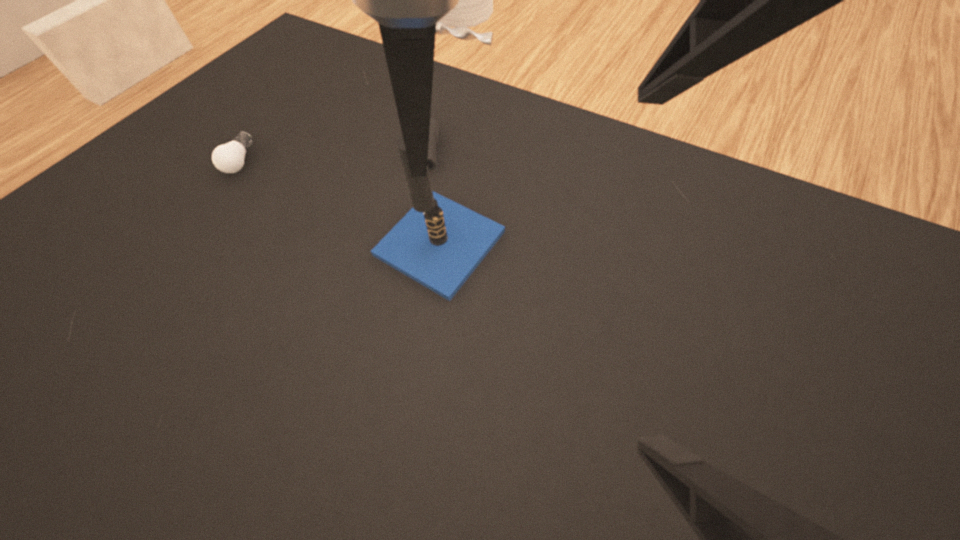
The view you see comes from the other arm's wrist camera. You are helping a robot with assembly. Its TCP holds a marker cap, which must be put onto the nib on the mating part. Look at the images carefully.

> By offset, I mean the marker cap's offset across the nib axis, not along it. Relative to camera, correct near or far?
Far
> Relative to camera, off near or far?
Near
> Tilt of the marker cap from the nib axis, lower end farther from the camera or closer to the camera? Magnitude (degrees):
0 deg
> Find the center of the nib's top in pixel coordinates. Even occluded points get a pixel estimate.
[429, 196]
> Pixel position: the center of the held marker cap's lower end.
[423, 204]
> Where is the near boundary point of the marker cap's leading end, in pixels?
[425, 212]
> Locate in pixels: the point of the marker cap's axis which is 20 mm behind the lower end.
[418, 179]
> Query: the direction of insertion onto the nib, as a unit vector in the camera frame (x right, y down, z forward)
[0.04, 0.54, 0.84]
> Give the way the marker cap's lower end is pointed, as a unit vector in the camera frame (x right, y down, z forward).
[0.05, 0.54, 0.84]
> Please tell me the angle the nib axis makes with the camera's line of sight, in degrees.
43 deg
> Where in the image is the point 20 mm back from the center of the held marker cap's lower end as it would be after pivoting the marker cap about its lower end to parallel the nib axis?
[418, 179]
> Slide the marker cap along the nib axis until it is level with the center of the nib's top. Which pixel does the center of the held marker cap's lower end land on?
[423, 204]
